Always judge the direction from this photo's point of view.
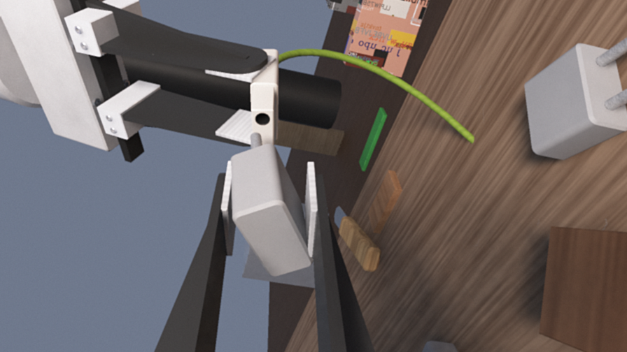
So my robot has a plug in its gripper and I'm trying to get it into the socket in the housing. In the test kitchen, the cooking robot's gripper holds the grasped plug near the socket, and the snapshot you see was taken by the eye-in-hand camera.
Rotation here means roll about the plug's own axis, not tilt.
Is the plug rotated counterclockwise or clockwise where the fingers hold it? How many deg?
Counterclockwise, 20°
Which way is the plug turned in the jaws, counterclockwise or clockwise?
Counterclockwise
